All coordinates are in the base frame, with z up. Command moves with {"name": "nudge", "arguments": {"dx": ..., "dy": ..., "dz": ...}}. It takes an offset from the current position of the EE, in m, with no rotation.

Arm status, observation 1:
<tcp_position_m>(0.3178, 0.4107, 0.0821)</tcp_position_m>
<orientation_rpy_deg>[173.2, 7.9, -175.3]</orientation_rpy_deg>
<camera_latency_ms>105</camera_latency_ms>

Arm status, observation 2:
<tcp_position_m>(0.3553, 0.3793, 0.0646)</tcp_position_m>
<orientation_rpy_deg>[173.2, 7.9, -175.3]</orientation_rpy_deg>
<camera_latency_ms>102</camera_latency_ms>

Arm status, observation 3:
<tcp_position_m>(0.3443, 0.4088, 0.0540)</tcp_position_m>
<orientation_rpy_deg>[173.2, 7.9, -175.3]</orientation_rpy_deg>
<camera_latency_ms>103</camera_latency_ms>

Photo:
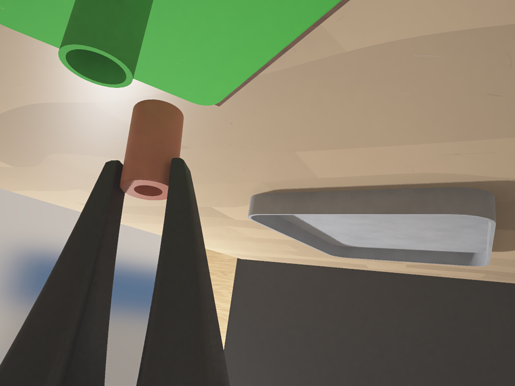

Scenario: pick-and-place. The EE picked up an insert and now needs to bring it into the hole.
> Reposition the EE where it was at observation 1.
{"name": "nudge", "arguments": {"dx": -0.0265, "dy": 0.0019, "dz": 0.0281}}
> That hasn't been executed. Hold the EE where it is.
{"name": "nudge", "arguments": {"dx": 0.0000, "dy": 0.0000, "dz": 0.0000}}
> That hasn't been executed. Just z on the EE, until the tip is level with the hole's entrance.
{"name": "nudge", "arguments": {"dx": 0.0000, "dy": 0.0000, "dz": -0.0046}}
